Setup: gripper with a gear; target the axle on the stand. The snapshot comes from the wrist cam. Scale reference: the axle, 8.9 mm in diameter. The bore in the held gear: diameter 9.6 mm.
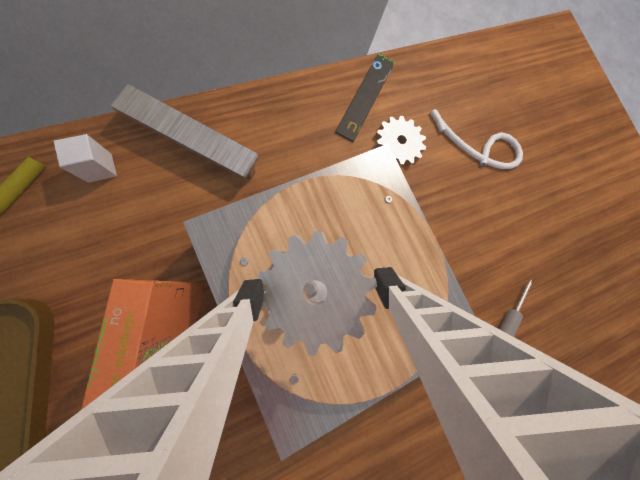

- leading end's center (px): [317, 290]
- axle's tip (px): [309, 289]
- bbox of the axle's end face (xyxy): [304, 283, 314, 294]
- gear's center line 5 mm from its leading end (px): [315, 291]
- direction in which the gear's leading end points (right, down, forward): [0.15, 0.06, 0.99]
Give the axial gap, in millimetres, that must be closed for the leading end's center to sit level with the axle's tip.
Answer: Hard to tell when looking along the axis: about 17 to 32 mm. A look from the side would help.
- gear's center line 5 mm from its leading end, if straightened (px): [319, 290]
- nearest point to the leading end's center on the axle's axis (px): [315, 290]
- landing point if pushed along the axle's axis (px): [311, 289]
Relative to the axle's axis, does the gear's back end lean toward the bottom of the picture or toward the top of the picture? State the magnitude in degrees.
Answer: down, 7 degrees
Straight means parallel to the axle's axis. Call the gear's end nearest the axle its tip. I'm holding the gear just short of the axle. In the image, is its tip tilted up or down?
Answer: Up
